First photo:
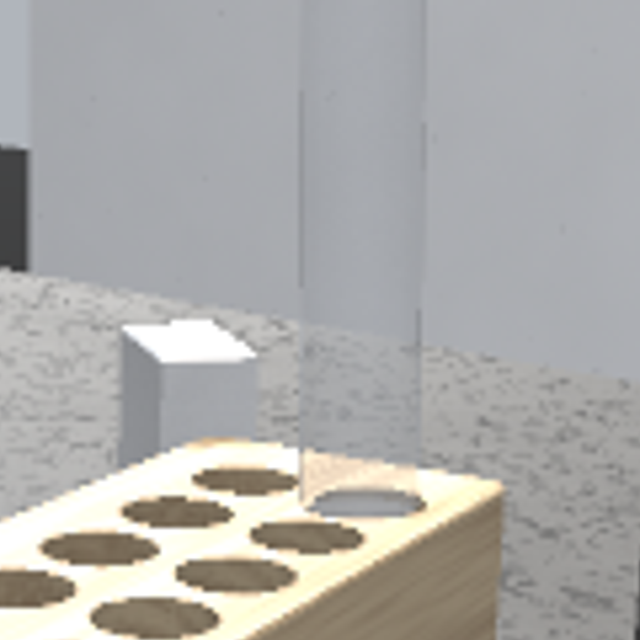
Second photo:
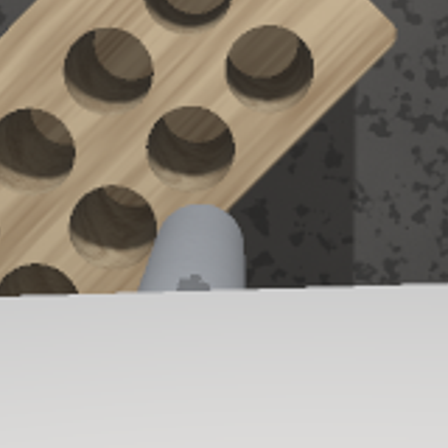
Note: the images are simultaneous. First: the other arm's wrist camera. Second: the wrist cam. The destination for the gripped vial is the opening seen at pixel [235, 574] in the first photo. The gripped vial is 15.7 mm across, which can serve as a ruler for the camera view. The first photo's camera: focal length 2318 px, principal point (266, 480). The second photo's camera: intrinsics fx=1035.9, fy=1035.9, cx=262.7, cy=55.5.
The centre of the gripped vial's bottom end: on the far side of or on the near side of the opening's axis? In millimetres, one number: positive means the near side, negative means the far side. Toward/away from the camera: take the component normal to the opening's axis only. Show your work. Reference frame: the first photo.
The first photo: tip at (359, 509), opening at (235, 574)
The second photo: tip at (199, 246), opening at (113, 228)
Let g be the gap along the axis, d the offset away from the first photo's camera, and s the offset to the right in the first photo
s ≈ 15.8 mm
In the first photo it looks 9.1 mm out along the axis: 0.95 g + 0.3 d - 0.01 s = 9.1
In the second photo it looks -2.1 mm out along the axis: 0.31 g - 0.95 d - 0.05 s = -2.1
Solving: g = 8.4 mm, d = 4.1 mm
Answer: -4.1

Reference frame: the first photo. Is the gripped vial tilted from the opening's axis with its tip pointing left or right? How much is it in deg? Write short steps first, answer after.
Tip at (359, 509)
50 mm back along its center line: (362, 121)
If it were straight, that would be at (376, 124)
The difference has a component of 13.3 px left
At about 7.95 px/mm, that's 13.3 / 7.95 = 1.7 mm
Its tail end leans asin(1.7 / 50) = 2° that way, so its tip points right
Answer: right, 2°

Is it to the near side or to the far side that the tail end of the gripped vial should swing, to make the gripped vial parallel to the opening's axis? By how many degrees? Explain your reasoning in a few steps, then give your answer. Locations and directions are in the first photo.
If it were straight, the gripped vial would be seen about 74° from end-on
It's seen about 79° from end-on
Its tail end leans 79 - 74 = 5° to the far side, so its tip points to the near side
Answer: near side, 5°
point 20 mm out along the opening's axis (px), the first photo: (240, 425)
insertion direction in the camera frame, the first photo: [-0.03, 0.96, 0.26]
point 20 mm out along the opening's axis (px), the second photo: (99, 263)
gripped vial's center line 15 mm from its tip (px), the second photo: (196, 267)
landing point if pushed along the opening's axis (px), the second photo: (201, 232)
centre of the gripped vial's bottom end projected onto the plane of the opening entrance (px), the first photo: (356, 569)

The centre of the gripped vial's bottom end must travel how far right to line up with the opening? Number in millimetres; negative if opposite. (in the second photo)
-16.1

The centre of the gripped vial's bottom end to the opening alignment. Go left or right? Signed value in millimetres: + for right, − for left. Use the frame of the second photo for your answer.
-16.1

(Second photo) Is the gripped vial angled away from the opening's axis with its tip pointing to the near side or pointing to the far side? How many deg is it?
far side, 5°

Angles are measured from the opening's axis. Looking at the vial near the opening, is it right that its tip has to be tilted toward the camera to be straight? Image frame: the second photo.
Yes
